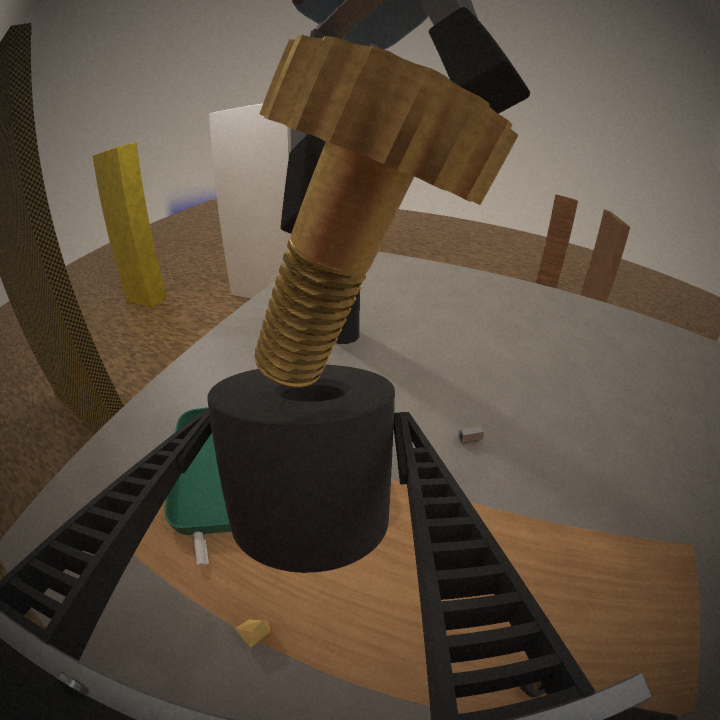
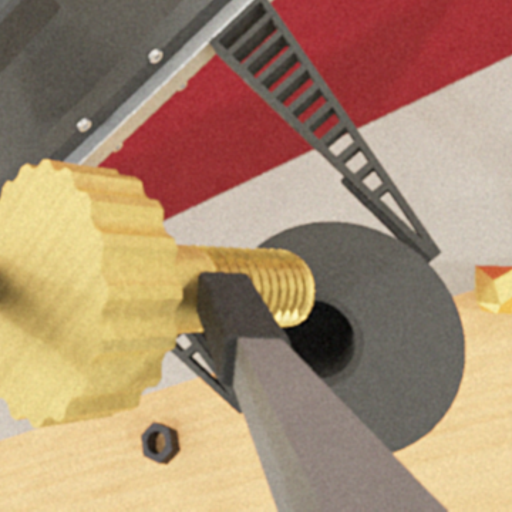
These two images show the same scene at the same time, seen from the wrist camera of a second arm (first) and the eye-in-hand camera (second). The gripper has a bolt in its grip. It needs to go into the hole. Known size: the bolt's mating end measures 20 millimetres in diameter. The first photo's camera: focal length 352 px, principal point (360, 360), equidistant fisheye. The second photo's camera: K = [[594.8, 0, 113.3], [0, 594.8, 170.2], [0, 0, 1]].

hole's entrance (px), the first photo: (312, 388)
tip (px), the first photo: (287, 363)
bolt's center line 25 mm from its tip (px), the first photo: (316, 288)
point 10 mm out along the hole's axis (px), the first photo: (311, 358)
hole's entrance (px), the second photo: (313, 339)
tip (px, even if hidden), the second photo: (283, 288)
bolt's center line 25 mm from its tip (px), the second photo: (217, 288)
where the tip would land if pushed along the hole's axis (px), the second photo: (286, 285)
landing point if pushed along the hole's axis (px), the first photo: (290, 404)

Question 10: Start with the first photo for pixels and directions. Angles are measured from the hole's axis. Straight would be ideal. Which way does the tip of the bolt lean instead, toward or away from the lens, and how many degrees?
Away from the lens, 28°

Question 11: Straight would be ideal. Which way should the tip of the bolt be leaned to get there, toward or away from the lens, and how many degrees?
Toward the lens, 28°

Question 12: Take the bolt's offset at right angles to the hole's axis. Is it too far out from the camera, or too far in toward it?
Too far in toward the camera, 14 mm.

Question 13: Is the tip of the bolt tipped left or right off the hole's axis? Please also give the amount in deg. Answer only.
18° left

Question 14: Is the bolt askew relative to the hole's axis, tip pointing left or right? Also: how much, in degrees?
18° left

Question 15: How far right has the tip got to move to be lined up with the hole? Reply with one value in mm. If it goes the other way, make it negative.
7

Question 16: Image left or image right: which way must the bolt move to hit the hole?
Image right

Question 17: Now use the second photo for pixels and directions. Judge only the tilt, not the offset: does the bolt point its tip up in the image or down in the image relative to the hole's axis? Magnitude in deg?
2° down

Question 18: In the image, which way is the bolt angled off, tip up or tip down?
Tip down
